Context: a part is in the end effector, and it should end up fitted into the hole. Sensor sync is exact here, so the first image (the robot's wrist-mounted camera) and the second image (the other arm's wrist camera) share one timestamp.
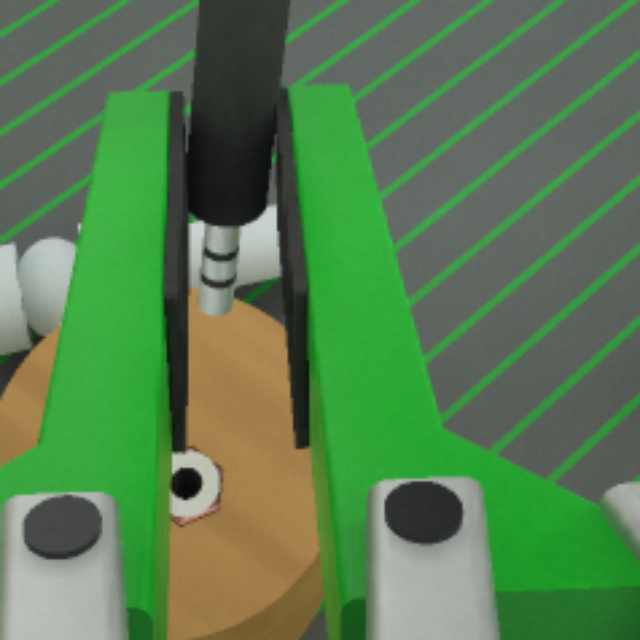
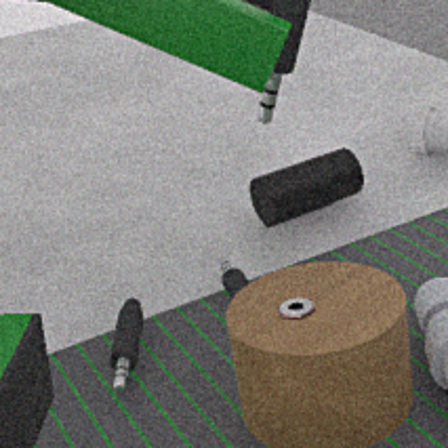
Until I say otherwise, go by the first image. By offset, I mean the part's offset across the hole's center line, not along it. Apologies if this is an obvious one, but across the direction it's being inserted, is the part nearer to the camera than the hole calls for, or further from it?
nearer

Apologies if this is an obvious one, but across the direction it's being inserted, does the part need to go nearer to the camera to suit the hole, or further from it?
further

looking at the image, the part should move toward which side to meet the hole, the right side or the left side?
the left side

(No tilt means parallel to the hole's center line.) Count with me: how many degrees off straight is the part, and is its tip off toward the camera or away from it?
20 degrees, toward the camera.

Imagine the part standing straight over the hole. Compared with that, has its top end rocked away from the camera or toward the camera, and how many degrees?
Away from the camera, 20 degrees.

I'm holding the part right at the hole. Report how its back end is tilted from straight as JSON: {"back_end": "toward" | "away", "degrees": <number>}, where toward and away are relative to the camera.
{"back_end": "away", "degrees": 20}

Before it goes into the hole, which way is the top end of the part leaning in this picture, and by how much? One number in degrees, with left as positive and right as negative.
-7°
